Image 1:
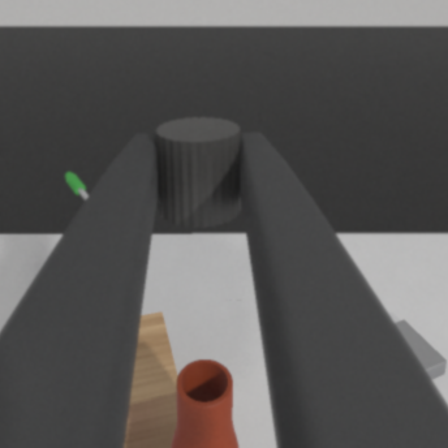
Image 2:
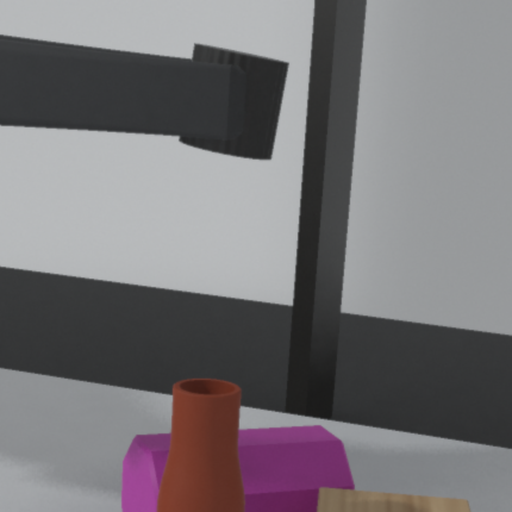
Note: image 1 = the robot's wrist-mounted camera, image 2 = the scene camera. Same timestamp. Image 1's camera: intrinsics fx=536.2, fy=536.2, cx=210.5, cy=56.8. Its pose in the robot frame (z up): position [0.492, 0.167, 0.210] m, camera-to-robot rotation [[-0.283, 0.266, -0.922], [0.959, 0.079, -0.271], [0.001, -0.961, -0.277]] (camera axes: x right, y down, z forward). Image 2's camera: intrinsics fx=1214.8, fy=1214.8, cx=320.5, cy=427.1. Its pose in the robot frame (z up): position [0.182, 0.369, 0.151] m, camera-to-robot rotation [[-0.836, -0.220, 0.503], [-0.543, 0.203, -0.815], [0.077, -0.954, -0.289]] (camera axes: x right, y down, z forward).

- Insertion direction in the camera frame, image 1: [0.00, 0.96, 0.28]
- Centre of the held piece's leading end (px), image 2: (225, 149)
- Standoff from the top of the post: 59.9 mm
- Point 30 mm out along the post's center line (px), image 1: (204, 300)

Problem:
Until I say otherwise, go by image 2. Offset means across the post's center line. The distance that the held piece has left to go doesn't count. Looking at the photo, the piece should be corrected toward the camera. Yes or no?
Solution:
Yes

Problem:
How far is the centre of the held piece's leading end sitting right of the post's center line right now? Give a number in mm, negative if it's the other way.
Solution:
1.4

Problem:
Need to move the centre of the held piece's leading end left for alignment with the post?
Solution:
Yes
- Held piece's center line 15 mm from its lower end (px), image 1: (198, 157)
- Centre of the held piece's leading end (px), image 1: (199, 208)
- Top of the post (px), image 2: (207, 387)
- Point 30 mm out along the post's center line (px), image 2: (213, 271)
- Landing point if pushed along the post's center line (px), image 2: (212, 386)
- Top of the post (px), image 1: (204, 381)
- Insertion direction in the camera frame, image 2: [-0.08, 0.95, 0.29]

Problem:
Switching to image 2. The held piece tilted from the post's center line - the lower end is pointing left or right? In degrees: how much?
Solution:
7° left

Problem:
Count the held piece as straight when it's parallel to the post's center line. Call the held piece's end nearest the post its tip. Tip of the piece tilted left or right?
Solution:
Left
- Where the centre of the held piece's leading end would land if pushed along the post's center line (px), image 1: (200, 378)
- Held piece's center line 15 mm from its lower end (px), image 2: (236, 87)

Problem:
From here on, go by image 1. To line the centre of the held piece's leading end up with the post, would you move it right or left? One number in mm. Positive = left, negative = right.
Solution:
-1.2
